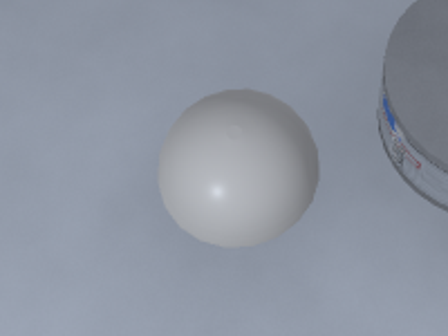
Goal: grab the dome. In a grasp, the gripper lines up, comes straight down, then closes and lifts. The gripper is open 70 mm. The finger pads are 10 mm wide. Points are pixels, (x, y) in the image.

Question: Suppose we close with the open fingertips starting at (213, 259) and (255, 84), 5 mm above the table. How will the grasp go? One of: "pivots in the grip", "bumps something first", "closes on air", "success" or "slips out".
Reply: success
